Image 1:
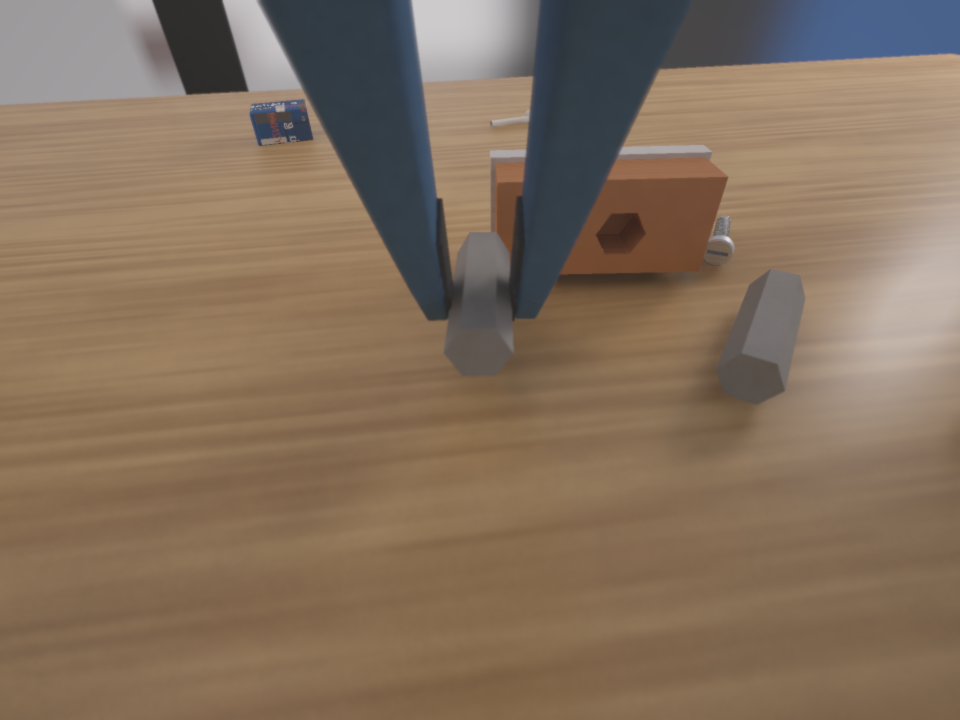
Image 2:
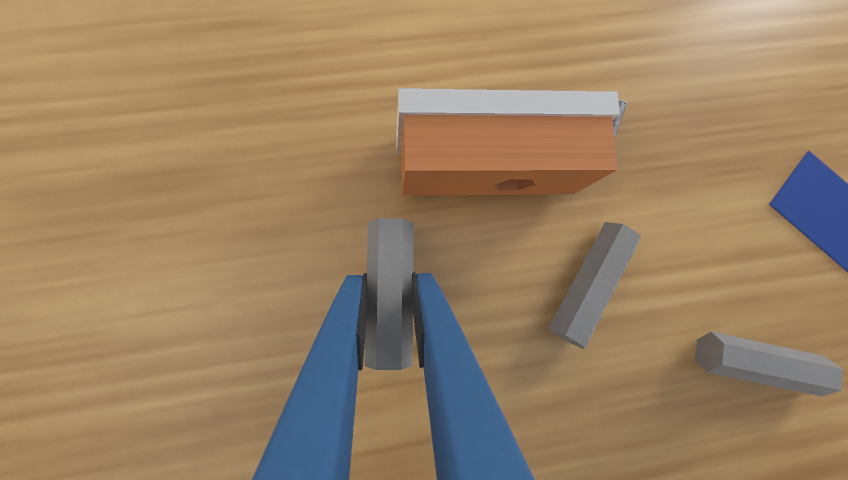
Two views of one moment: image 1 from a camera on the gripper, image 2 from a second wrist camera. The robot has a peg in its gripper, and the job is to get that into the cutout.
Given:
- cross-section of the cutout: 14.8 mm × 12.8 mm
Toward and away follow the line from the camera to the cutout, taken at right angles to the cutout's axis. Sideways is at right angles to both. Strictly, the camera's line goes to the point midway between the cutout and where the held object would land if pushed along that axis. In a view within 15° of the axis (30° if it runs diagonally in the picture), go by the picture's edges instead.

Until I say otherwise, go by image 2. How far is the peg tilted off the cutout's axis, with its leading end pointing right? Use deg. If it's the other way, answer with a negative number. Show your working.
Leading end at [391, 222]
30 mm back along its center line: [389, 319]
If it were straight, that would be at [392, 319]
The difference has a component of 3.4 px left
At about 3.26 px/mm, that's 3.4 / 3.26 = 1.0 mm
Its rear end leans asin(1.0 / 30) = 2° that way, so its leading end points right
Final answer: +2

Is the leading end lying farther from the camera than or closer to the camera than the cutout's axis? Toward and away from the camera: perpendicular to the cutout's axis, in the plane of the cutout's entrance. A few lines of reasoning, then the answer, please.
Image 2: leading end at [391, 222], cutout at [514, 185]
Image 1: leading end at [483, 253], cutout at [620, 234]
Let g be the gap along the axis, d the offset away from image 2's camera, and s the offset to the right in image 2
s ≈ -39.8 mm
In image 2 it looks 8.1 mm out along the axis: 0.97 g + 0.25 d + 0.04 s = 8.1
In image 1 it looks -14.1 mm out along the axis: 0.5 g + 0.79 d + 0.35 s = -14.1
Solving: g = 12.0 mm, d = -7.8 mm
Final answer: Closer

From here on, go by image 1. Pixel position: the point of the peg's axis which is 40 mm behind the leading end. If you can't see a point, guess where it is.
[478, 342]

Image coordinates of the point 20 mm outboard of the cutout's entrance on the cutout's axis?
[638, 267]

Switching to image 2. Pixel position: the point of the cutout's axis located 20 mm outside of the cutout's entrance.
[517, 245]

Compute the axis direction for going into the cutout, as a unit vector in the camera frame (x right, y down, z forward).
[-0.03, -0.99, 0.13]

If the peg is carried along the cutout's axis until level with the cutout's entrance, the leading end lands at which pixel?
[390, 185]

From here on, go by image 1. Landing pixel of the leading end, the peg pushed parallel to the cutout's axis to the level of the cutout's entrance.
[482, 234]
